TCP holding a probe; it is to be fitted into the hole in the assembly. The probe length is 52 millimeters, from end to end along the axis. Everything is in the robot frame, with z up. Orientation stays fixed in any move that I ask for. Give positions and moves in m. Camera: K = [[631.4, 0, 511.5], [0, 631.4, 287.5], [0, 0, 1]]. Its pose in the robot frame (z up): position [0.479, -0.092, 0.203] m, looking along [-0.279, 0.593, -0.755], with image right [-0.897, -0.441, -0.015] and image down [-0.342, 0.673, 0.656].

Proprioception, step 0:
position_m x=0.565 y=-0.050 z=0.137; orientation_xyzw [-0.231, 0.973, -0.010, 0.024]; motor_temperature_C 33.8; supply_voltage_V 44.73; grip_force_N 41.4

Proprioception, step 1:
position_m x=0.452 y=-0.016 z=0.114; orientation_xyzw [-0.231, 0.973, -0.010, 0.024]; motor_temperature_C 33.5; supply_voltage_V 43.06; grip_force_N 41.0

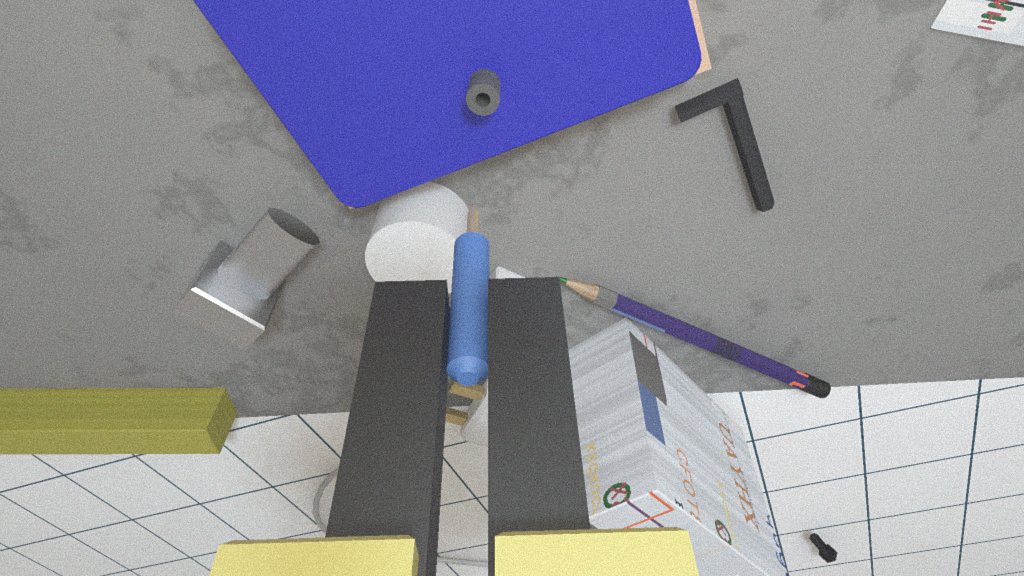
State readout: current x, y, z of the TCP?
x=0.452 y=-0.016 z=0.114

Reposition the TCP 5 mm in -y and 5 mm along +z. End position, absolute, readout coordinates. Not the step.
x=0.452 y=-0.021 z=0.119

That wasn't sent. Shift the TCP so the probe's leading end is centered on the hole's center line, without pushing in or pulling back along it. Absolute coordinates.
x=0.454 y=-0.021 z=0.114
